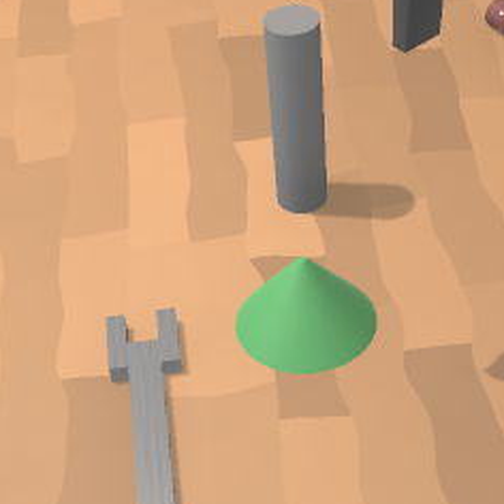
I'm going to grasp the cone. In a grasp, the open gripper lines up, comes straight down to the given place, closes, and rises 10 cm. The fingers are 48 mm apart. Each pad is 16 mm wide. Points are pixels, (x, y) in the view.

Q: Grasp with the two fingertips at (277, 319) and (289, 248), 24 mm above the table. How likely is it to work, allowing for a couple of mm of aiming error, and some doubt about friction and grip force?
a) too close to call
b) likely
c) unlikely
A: c
